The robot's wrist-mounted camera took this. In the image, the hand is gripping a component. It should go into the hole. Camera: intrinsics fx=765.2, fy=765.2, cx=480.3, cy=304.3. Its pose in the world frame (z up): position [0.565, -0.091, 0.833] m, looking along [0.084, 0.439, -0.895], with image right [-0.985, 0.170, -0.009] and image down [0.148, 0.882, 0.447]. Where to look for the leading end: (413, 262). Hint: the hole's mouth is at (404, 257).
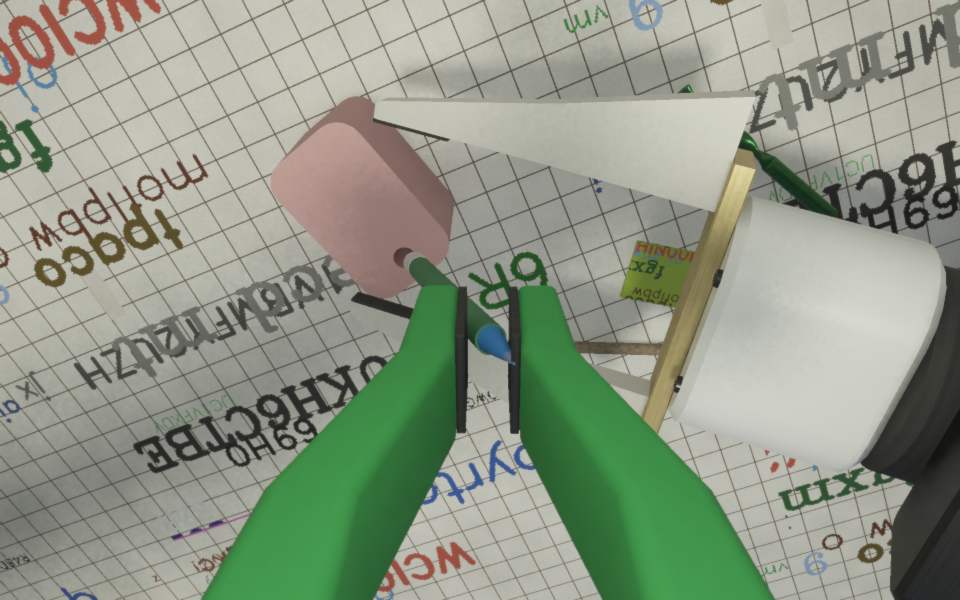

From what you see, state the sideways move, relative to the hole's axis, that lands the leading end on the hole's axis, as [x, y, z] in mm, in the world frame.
[4.5, 2.1, 0.0]
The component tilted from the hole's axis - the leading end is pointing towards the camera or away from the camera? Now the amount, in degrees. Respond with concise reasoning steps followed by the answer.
Leading end at (413, 262)
50 mm back along its center line: (450, 298)
If it were straight, that would be at (397, 337)
The difference has a component of 44.7 px towards the camera
At about 3.39 px/mm, that's 44.7 / 3.39 = 13.2 mm
Its tail end leans asin(13.2 / 50) = 15° that way, so its leading end points away from the camera
Answer: Away, 15°
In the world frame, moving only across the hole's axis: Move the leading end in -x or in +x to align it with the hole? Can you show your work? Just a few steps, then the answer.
Move right ≈ -3.2 mm, along [-0.91, 0.41, 0.00]
Move away from the camera ≈ 3.7 mm, along [0.41, 0.91, 0.00]
x: -3.2 × -0.91 + 3.7 × 0.41 = 4.4 mm
Answer: +x
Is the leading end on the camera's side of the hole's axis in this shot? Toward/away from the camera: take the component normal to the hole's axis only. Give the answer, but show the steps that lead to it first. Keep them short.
Leading end at (413, 262), hole at (404, 257)
Gap along the axis ≈ 10.0 mm
Pushed straight in, it lands at (416, 250)
Its miss has a component of 10.2 px towards the camera
Scale that way ≈ 2.75 px/mm
Offset = 10.2 / 2.75 = 3.7 mm
Answer: Yes
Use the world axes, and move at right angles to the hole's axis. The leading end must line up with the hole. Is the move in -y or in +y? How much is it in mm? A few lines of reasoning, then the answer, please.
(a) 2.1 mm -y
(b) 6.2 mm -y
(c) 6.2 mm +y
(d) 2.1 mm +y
Move right ≈ -3.2 mm, along [-0.91, 0.41, 0.00]
Move away from the camera ≈ 3.7 mm, along [0.41, 0.91, 0.00]
y: -3.2 × 0.41 + 3.7 × 0.91 = 2.1 mm
Answer: d
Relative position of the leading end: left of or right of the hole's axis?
Right
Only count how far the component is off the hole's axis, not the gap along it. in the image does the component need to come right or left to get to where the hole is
left
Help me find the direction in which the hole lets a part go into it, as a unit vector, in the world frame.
[0.00, 0.00, -1.00]
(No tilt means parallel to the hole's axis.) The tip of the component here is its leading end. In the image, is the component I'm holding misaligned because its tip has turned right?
No
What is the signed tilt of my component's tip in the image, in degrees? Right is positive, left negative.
-13°
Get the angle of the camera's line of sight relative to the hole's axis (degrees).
24°
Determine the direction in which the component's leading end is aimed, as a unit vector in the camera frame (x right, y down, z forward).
[-0.27, -0.24, 0.93]
